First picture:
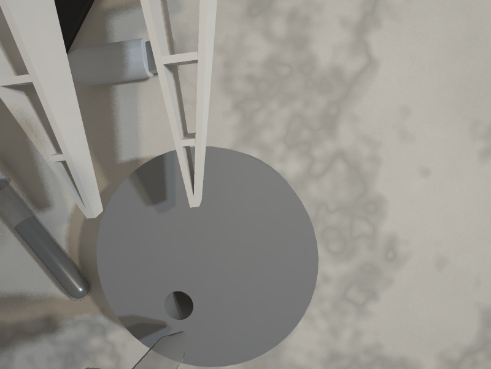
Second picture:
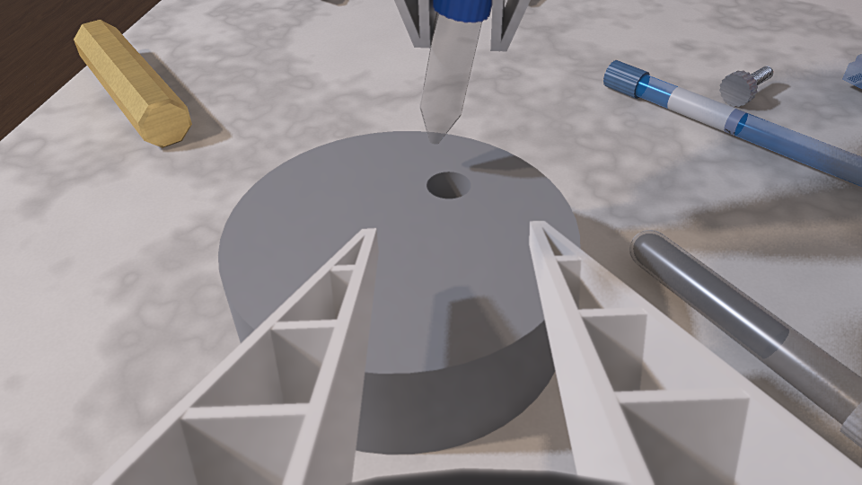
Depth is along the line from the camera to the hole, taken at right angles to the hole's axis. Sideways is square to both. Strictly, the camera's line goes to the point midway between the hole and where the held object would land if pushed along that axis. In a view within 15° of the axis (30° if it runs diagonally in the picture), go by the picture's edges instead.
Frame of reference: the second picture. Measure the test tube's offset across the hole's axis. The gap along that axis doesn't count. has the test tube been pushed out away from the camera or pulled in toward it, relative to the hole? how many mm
pushed out away from the camera, 6 mm
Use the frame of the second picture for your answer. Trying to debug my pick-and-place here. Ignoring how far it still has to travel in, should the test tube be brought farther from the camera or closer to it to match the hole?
Closer
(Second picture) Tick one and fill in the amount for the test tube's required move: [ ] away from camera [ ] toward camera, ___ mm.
Toward camera, 6 mm
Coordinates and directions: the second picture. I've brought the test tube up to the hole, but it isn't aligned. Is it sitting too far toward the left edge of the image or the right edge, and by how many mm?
The left edge, 4 mm
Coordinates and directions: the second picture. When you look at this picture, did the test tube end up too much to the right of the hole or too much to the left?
left
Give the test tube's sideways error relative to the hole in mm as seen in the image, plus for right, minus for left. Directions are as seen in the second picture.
-4 mm
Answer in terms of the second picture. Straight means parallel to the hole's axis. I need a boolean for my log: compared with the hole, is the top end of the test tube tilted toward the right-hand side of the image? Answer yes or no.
yes
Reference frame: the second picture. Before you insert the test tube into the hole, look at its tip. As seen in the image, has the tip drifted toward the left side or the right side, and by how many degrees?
The left side, 10 degrees
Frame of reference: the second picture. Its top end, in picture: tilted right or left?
right
